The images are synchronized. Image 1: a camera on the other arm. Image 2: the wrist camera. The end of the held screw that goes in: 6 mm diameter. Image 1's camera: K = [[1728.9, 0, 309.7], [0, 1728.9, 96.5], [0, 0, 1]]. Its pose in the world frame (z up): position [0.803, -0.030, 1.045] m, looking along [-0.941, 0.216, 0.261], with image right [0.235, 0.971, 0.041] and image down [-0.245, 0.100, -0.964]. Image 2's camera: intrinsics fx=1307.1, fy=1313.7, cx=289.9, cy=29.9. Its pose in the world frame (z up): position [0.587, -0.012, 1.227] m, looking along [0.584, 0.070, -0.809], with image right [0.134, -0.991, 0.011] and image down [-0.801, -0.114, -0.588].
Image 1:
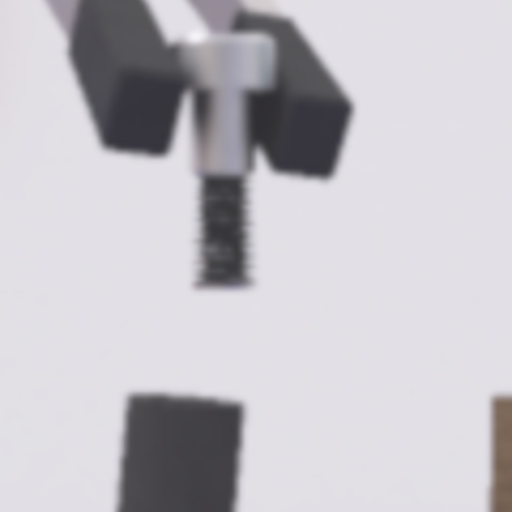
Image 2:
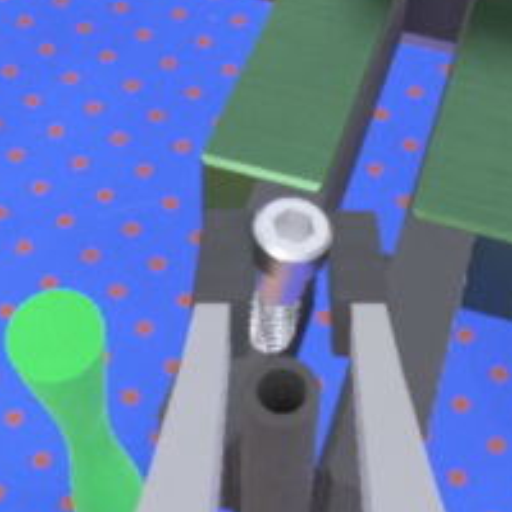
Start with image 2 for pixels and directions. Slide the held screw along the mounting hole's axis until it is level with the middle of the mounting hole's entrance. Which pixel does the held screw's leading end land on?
(267, 374)

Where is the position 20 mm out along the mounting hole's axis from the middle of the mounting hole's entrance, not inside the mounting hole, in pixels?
(286, 305)

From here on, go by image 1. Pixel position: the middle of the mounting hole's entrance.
(186, 399)

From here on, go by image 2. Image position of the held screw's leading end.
(269, 333)

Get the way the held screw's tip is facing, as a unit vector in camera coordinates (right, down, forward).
[-0.14, 0.72, 0.68]

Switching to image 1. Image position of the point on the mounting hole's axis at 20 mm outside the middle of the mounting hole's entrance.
(205, 174)

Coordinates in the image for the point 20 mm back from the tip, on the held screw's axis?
(222, 61)

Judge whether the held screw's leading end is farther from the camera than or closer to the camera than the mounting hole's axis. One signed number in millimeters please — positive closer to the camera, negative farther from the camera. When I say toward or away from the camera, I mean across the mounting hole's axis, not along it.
1.7

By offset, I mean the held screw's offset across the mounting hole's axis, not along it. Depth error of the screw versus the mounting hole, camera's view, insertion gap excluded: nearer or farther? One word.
nearer

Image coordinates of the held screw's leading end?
(224, 288)

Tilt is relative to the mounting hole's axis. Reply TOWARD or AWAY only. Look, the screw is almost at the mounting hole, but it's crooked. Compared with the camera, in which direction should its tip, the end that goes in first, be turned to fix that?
TOWARD

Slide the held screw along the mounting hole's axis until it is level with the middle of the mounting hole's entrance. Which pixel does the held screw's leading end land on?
(215, 403)

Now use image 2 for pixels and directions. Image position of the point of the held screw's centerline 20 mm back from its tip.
(291, 237)

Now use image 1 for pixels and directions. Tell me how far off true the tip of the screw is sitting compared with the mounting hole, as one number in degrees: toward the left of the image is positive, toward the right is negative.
-6°

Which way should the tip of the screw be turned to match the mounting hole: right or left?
Left

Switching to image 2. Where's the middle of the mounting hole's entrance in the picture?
(282, 391)

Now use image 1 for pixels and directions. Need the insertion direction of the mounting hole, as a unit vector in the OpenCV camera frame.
[-0.08, 0.99, -0.10]
